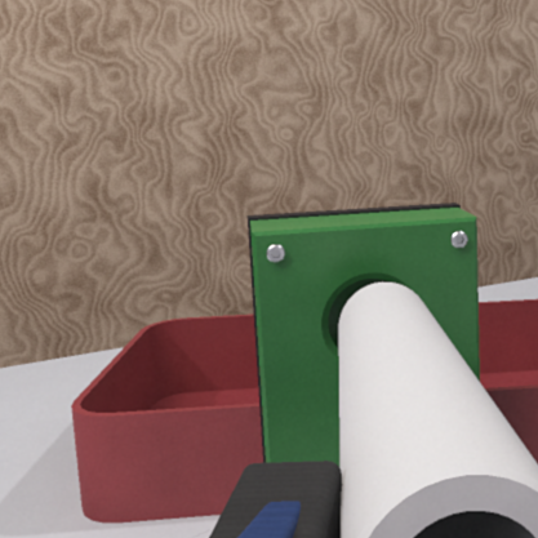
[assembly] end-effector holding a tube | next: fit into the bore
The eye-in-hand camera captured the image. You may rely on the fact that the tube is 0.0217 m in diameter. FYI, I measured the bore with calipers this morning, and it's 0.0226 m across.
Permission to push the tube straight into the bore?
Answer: No. Swing the tube's rear end 7° right and 6° down in the image, pivoting on its leading end. Move the tube 4.1 mm down in the image. Then push it straight in.
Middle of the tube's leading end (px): (384, 327)
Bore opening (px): (372, 322)
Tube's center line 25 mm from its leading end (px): (392, 349)
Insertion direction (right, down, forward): [-0.27, -0.14, 0.95]
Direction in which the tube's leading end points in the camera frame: [-0.15, -0.04, 0.99]
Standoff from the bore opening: 19.1 mm
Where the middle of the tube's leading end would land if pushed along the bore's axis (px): (371, 307)
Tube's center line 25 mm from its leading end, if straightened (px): (406, 361)
